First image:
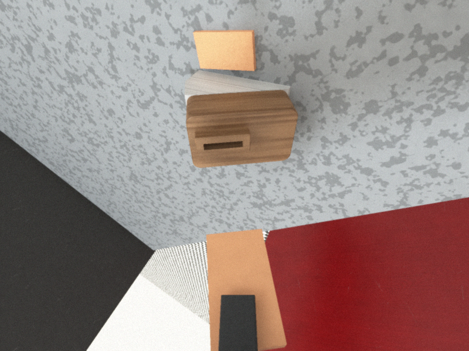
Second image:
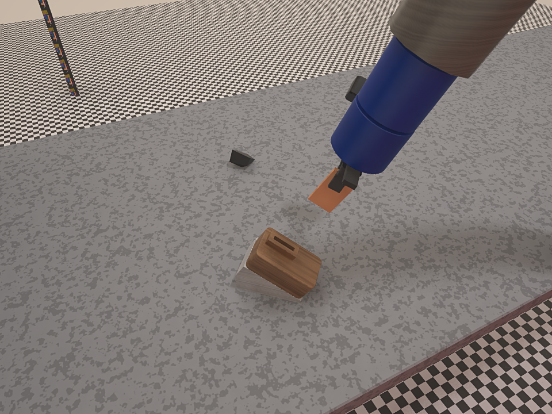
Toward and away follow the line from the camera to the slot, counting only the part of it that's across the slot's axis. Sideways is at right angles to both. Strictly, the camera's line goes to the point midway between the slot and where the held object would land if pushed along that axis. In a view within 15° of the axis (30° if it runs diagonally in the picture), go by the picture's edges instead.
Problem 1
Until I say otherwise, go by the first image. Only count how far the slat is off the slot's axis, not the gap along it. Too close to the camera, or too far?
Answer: Too close.

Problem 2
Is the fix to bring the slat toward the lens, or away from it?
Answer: Away from the lens, 3.6 mm.

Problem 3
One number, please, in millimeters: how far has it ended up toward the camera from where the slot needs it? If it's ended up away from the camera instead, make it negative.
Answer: +3.6 mm
